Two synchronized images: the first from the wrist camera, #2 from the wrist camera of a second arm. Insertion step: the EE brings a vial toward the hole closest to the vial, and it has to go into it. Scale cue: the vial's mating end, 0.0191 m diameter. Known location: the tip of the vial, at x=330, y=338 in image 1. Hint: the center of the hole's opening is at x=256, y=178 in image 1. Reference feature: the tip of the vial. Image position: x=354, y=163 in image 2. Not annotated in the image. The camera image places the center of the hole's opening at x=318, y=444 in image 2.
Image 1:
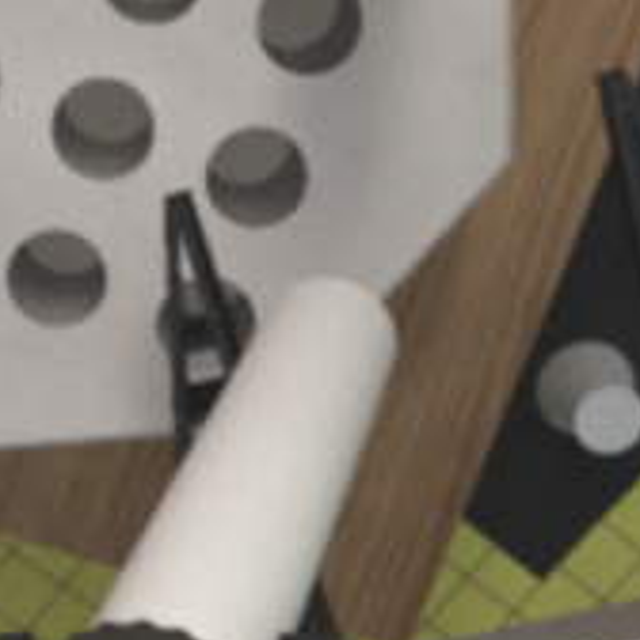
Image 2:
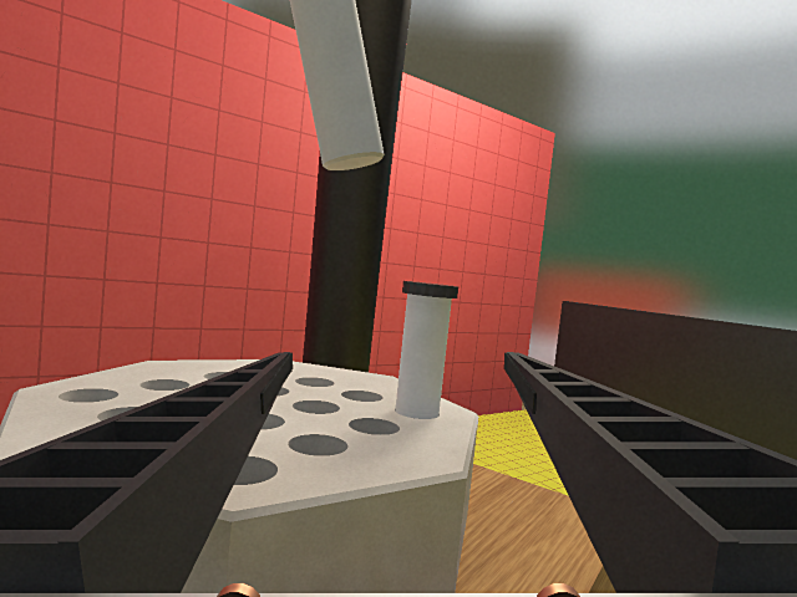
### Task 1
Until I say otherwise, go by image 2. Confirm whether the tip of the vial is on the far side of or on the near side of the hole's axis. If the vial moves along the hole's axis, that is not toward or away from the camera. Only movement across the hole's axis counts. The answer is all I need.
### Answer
near side
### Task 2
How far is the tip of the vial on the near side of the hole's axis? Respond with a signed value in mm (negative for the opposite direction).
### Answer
7.7
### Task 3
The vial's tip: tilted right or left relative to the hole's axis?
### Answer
right
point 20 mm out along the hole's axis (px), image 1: x=262, y=198
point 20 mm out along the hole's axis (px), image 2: x=324, y=385
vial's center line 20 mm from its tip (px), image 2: x=341, y=97
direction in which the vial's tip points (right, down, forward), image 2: [0.19, 0.98, 0.10]
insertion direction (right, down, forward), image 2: [-0.10, 0.99, 0.06]
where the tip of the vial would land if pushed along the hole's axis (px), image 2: x=325, y=453
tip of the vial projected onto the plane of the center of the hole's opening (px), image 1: x=284, y=208
